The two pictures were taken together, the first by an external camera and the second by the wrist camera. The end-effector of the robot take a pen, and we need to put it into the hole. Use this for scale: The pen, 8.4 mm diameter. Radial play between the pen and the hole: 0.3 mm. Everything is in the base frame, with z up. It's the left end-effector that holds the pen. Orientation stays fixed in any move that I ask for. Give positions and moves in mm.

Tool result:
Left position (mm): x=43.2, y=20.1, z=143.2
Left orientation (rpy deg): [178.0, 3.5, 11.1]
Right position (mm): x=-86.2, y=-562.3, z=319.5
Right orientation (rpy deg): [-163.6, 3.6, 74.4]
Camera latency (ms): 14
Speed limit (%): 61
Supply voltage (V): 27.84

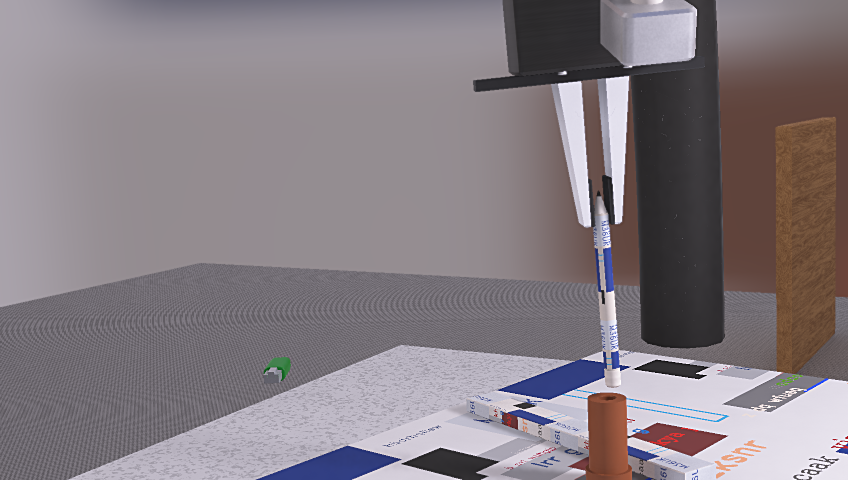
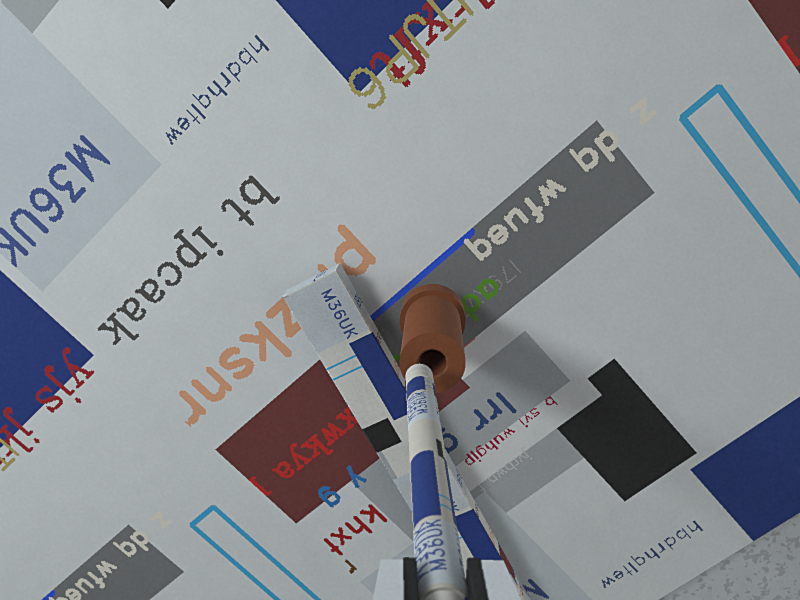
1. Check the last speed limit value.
61%
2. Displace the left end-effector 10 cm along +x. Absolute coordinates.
x=143.2, y=20.1, z=143.2
